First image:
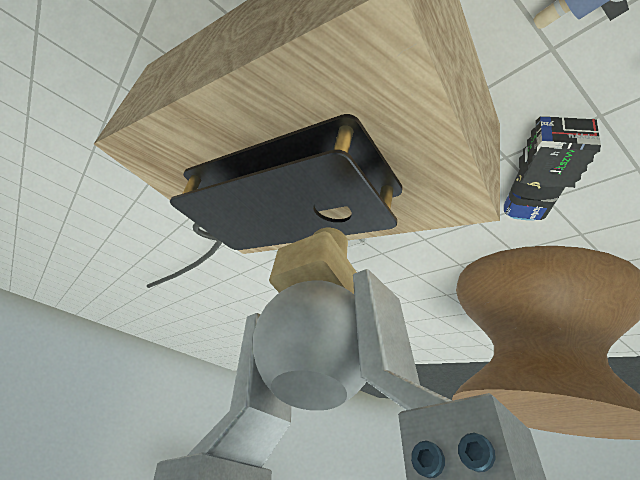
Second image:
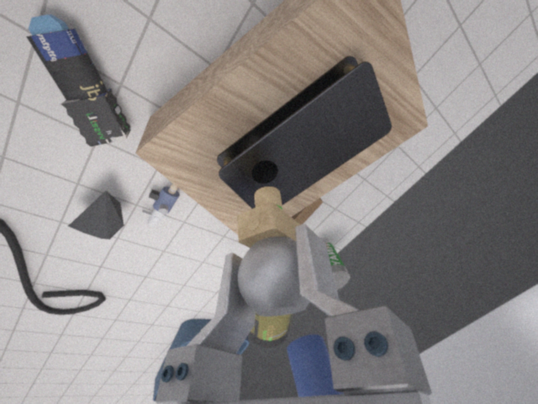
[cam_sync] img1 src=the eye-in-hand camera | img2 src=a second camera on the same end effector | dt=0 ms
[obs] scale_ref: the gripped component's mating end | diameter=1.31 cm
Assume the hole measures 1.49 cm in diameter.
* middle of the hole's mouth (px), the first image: (332, 211)
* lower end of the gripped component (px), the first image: (329, 241)
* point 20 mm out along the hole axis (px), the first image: (320, 257)
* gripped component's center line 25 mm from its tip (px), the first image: (322, 294)
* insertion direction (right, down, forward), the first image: [0.22, -0.85, 0.48]
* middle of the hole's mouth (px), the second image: (265, 172)
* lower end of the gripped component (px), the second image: (267, 193)
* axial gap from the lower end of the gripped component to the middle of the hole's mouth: 14.9 mm
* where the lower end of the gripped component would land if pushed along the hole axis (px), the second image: (261, 178)
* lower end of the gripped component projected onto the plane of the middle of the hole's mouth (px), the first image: (337, 207)

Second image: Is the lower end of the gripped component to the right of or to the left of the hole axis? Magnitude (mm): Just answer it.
3.0 mm left

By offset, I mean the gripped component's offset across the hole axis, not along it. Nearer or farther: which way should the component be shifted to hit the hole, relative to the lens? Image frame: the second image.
Nearer

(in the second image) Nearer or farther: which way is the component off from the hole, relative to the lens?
Farther

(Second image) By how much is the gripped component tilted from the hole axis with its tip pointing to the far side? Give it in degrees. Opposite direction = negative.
-18

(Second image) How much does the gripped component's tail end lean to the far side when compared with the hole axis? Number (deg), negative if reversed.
18

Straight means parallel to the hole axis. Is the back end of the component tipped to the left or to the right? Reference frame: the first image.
right

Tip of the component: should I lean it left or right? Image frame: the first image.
Right.
